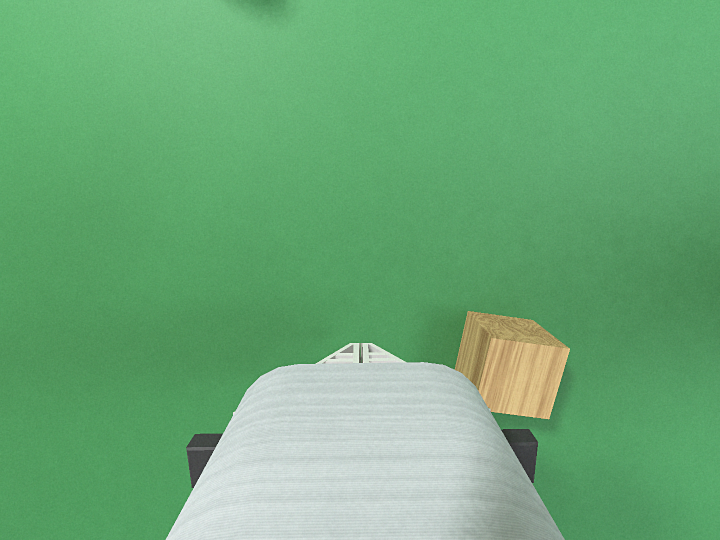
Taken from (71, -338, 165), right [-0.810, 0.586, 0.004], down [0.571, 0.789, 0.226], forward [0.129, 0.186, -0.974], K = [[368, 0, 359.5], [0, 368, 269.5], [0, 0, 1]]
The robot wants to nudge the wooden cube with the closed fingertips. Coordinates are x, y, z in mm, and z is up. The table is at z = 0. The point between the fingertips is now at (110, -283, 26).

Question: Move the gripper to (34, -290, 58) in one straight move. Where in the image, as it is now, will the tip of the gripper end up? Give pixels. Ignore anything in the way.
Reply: (557, 244)

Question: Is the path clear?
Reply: Yes.
